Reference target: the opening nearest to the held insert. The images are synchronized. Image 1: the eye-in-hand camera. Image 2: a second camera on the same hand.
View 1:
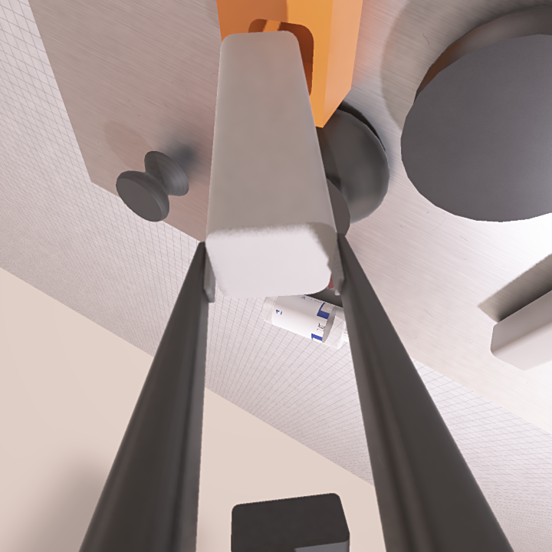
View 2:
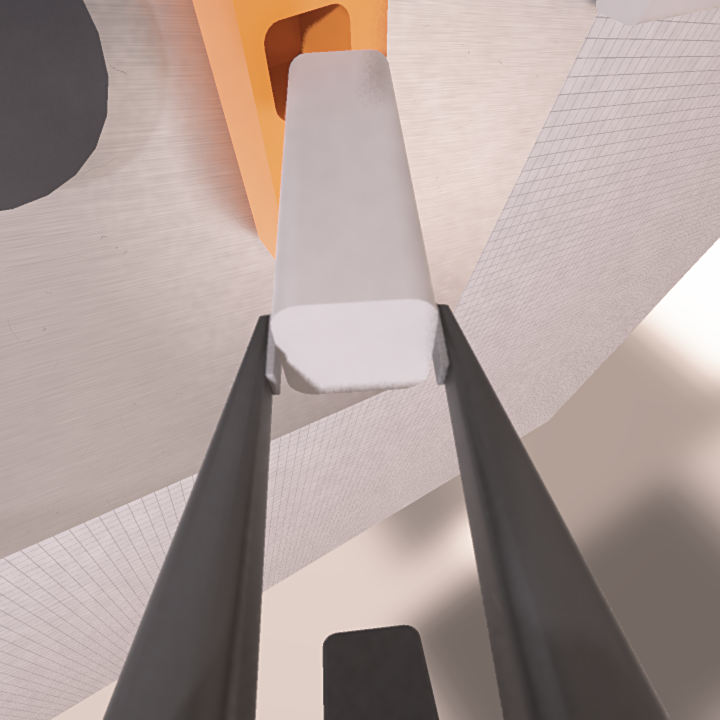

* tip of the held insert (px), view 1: [261, 74]
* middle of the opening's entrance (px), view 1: [280, 62]
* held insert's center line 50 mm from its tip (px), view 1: [264, 128]
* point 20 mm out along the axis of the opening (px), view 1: [265, 77]
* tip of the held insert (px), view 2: [341, 104]
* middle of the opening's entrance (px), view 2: [311, 66]
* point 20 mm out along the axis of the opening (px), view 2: [335, 86]
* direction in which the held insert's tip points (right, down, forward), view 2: [-0.05, -0.82, 0.57]
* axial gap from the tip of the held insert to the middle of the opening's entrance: 26.5 mm
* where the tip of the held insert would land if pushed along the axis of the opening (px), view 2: [310, 77]
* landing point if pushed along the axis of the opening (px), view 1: [282, 54]
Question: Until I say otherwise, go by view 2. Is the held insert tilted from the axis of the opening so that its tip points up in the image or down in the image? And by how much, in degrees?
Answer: up, 20°
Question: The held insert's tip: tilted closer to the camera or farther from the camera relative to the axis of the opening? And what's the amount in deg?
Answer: farther, 22°
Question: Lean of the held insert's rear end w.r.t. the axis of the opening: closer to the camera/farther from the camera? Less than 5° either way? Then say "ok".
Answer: closer
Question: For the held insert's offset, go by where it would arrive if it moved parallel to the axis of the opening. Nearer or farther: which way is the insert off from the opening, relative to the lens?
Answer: Farther
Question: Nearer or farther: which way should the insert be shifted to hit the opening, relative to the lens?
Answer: Nearer
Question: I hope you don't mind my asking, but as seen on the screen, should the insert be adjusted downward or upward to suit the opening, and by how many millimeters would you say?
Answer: Upward, 3.9 mm
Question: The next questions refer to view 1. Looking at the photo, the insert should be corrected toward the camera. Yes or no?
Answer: No
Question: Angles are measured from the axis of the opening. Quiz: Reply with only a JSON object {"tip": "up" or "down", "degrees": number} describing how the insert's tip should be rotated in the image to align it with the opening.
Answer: {"tip": "down", "degrees": 21}
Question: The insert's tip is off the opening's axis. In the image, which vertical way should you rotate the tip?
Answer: Down
